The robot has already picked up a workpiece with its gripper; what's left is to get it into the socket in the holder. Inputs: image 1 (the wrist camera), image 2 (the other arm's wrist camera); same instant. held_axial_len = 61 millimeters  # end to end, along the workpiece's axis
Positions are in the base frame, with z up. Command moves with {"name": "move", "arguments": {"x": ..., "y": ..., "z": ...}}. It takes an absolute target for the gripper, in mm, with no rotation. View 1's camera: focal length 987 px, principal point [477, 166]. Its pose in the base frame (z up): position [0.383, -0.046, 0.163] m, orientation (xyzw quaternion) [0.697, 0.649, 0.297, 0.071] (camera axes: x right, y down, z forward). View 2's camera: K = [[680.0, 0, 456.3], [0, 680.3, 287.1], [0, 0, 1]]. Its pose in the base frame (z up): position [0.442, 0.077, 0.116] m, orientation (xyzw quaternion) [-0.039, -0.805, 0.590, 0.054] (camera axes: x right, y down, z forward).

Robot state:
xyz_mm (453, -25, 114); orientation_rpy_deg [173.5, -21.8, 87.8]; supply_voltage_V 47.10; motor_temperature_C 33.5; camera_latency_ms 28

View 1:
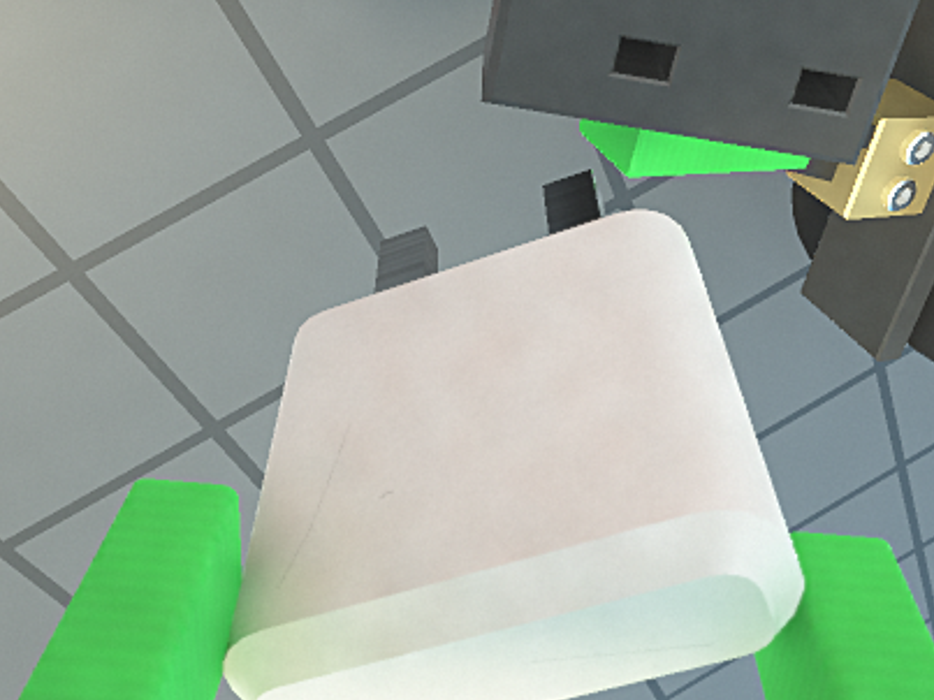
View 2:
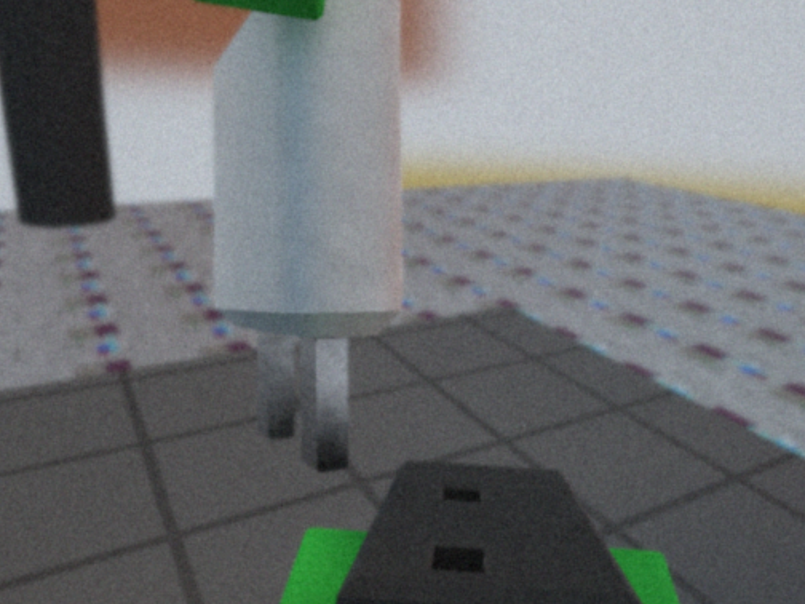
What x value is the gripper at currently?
453 mm
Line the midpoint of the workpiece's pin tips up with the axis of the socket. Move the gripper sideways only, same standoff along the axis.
{"name": "move", "arguments": {"x": 434, "y": 2, "z": 123}}
